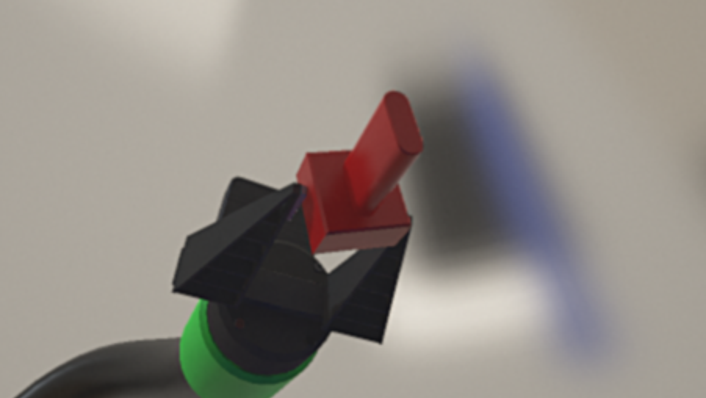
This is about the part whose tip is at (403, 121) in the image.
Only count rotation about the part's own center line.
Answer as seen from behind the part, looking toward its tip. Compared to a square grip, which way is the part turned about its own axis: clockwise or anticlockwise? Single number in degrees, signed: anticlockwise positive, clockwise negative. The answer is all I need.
-20
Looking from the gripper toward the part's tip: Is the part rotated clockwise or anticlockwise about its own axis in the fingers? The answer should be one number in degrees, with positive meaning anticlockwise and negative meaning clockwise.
-20
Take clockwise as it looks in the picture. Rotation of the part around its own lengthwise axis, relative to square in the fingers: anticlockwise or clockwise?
Anticlockwise
